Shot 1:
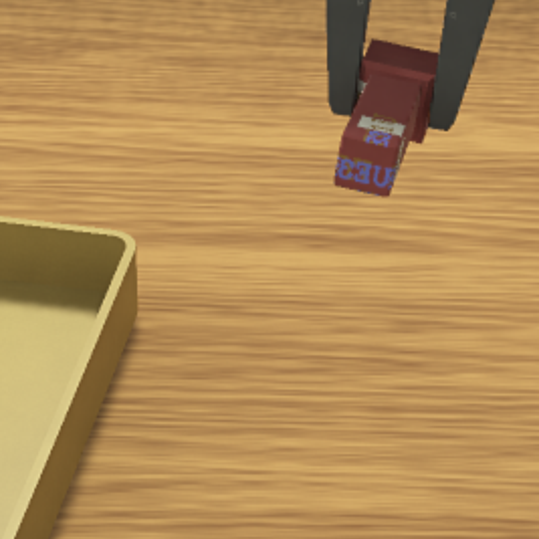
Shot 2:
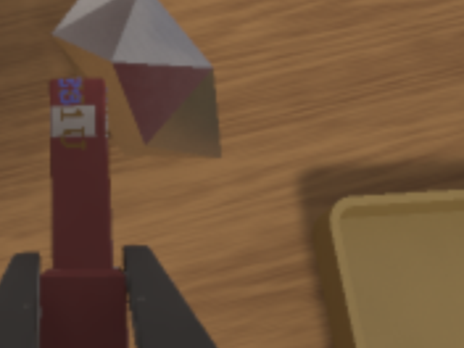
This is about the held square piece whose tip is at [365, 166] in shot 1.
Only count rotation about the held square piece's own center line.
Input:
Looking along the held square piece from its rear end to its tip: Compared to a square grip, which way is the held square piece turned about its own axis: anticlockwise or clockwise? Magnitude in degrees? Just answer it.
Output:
3° anticlockwise
